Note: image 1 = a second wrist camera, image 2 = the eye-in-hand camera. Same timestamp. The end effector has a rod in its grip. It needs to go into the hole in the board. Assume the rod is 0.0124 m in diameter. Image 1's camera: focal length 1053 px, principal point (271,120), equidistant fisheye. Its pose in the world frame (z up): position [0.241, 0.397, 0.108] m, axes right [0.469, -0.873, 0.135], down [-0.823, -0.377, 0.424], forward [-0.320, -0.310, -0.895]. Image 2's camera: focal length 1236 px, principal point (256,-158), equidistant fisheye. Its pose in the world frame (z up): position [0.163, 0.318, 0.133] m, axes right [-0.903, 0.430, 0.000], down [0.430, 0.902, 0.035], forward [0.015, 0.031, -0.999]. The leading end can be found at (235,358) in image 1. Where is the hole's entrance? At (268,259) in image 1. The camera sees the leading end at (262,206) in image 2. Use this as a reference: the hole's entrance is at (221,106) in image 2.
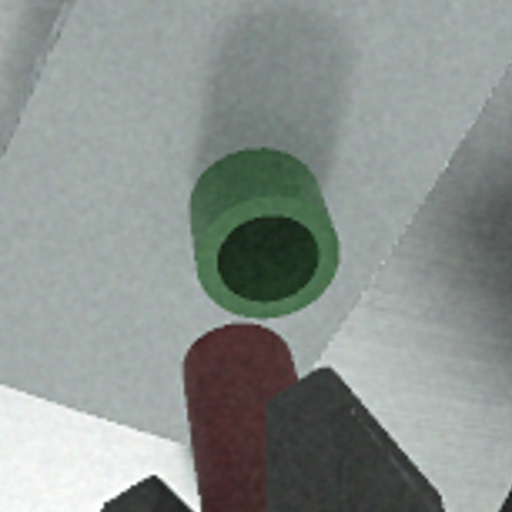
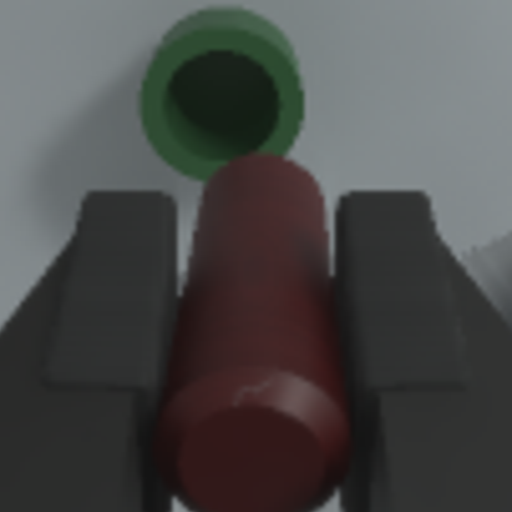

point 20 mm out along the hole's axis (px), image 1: (291,353)
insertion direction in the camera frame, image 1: [-0.13, -0.42, 0.90]
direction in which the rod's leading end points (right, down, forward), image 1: [-0.15, -0.41, 0.90]
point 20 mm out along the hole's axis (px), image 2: (216,155)
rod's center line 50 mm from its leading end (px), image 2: (251,463)
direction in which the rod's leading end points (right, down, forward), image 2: [0.02, -0.04, 1.00]
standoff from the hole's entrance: 21.7 mm
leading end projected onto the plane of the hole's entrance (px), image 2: (261,146)
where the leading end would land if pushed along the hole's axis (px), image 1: (217,255)
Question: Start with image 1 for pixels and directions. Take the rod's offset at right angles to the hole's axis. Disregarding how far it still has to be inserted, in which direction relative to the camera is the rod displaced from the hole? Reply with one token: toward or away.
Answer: toward
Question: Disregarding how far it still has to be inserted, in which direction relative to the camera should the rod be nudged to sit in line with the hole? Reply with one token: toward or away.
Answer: away
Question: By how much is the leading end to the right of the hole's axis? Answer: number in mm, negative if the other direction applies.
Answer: -6.3
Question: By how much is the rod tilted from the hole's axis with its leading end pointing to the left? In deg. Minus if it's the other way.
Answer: 1
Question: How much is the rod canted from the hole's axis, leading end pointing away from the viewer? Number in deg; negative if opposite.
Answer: 1
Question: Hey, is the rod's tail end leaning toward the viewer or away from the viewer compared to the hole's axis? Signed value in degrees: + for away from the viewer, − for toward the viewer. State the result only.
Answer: -1
